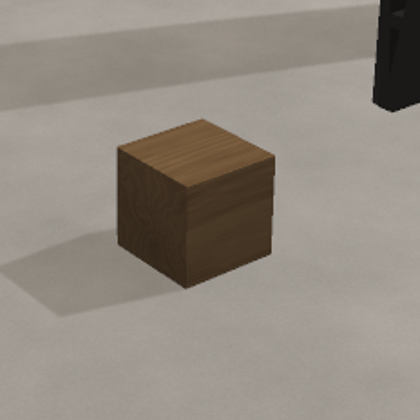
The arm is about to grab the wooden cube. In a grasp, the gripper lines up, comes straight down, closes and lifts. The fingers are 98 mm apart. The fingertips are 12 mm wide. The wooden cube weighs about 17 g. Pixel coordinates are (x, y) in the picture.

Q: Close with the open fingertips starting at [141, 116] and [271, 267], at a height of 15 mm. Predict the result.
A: It's held firmly, and lifts cleanly.
